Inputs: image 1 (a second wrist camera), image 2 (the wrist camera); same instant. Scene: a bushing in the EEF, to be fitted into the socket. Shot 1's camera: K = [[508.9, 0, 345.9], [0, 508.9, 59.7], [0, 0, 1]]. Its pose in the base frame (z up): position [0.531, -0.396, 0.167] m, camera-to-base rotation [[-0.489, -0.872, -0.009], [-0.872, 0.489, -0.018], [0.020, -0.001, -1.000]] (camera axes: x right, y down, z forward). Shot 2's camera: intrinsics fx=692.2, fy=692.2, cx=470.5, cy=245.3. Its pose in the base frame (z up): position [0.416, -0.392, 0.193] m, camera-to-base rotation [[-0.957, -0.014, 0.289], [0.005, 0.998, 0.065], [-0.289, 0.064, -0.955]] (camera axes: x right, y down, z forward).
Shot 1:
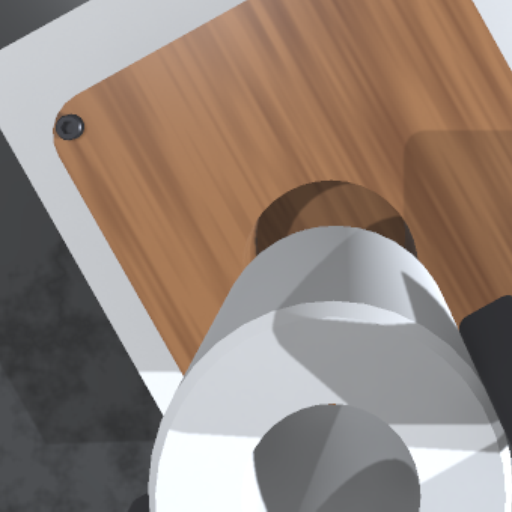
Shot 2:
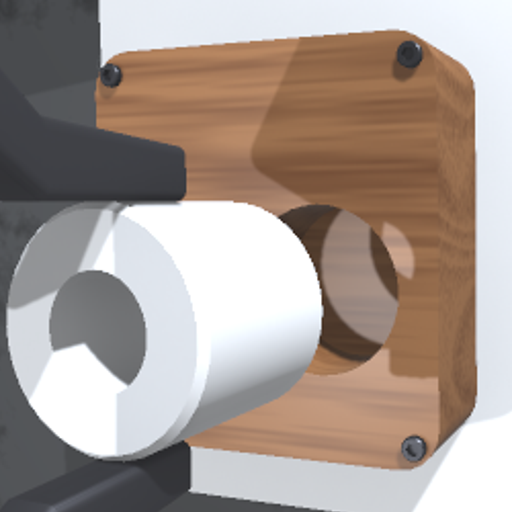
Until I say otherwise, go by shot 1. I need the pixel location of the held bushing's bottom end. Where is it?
[335, 346]
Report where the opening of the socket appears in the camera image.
[330, 268]
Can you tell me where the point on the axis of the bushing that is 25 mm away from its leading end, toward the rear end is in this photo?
[331, 467]
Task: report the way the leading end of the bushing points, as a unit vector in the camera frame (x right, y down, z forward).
[-0.01, 0.04, 1.00]
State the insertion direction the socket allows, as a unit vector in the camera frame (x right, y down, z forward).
[-0.02, 0.00, 1.00]
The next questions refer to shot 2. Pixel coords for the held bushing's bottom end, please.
[232, 305]
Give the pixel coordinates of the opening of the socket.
[318, 290]
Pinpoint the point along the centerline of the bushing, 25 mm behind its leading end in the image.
[118, 328]
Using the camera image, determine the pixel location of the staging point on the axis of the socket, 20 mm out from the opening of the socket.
[267, 303]
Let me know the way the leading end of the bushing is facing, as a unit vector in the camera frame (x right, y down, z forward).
[0.33, -0.05, 0.94]
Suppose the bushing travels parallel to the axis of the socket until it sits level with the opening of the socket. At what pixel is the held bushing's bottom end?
[318, 285]
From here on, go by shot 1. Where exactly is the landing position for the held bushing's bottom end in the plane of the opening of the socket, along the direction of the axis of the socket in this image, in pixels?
[335, 265]
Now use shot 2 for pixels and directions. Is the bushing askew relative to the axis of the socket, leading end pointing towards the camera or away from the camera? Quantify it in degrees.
towards, 2 degrees
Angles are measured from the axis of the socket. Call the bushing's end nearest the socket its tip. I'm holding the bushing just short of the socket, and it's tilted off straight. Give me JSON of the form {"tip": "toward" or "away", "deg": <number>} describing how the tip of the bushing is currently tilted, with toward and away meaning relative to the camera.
{"tip": "toward", "deg": 2}
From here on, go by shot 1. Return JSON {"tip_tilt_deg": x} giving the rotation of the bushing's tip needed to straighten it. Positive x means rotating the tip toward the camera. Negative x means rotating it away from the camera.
{"tip_tilt_deg": 3}
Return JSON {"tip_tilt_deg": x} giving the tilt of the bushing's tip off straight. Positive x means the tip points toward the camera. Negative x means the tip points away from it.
{"tip_tilt_deg": -3}
